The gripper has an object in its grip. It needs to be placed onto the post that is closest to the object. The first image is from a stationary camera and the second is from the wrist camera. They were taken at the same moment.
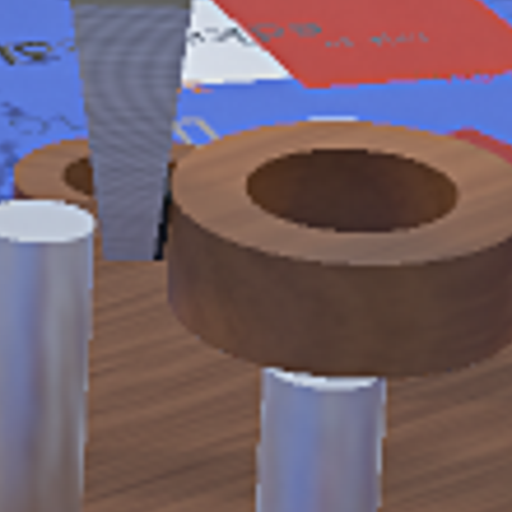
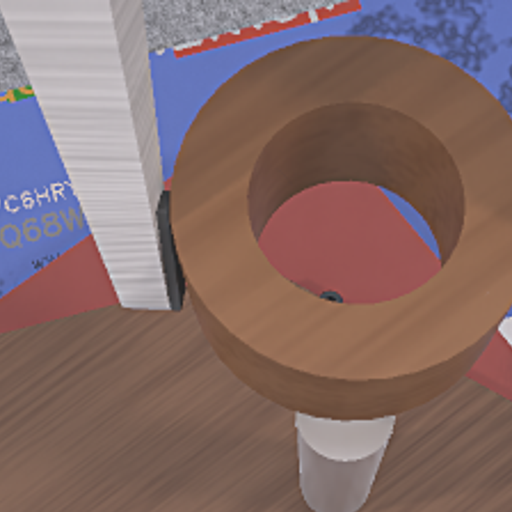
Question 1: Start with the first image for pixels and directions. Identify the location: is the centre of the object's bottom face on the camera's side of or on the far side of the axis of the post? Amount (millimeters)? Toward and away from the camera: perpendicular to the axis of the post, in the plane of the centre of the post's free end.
17.9 mm to the camera's side

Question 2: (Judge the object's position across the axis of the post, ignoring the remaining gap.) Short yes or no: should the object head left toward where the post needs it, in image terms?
Yes

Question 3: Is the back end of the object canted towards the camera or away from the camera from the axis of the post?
towards

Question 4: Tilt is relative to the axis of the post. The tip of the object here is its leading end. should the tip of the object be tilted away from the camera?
no
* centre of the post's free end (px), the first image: [325, 363]
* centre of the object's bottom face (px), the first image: [347, 302]
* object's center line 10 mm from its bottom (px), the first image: [349, 237]
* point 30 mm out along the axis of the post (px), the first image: [337, 171]
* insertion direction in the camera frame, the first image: [-0.02, 0.96, 0.29]
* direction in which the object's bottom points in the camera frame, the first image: [0.00, 0.95, 0.32]
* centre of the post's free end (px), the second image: [345, 411]
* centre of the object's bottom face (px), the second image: [348, 267]
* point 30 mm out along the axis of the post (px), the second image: [354, 346]
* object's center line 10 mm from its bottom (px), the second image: [352, 231]
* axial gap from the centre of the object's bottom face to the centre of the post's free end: 17.5 mm
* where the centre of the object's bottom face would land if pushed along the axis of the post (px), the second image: [343, 314]
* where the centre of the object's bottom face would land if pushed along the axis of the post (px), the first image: [340, 415]

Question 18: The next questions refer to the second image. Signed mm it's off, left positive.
2.3 mm

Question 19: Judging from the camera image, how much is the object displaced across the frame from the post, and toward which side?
2.3 mm toward the left

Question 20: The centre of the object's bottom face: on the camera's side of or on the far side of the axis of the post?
far side

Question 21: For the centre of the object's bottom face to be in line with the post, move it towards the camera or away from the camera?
towards
